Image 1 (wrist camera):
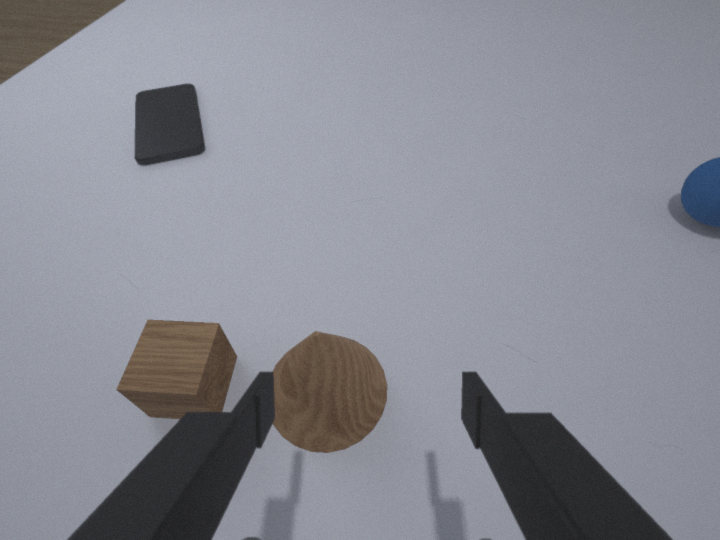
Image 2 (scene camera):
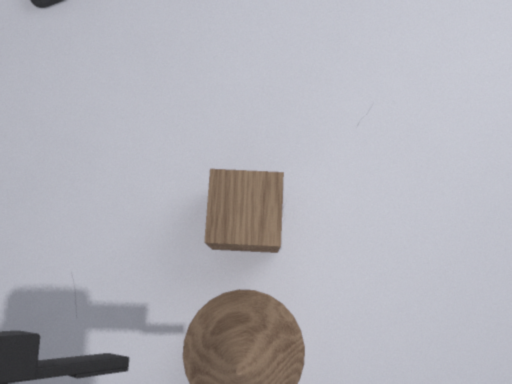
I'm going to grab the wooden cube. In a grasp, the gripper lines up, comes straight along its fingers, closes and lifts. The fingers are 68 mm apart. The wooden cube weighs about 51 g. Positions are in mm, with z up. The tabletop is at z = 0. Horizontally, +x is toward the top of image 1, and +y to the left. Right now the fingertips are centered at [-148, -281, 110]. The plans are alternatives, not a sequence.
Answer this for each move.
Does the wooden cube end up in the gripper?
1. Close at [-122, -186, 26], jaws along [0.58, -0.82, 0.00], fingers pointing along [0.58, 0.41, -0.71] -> No.
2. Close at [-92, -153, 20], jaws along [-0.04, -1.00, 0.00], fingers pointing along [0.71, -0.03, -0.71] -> No.
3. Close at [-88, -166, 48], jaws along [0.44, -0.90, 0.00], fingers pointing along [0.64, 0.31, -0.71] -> No.
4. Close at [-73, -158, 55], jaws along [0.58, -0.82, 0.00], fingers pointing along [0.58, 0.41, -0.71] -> No.
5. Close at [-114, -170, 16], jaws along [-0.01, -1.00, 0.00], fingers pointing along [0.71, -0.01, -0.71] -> Yes.
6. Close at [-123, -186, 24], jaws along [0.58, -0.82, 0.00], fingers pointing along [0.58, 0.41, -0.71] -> No.
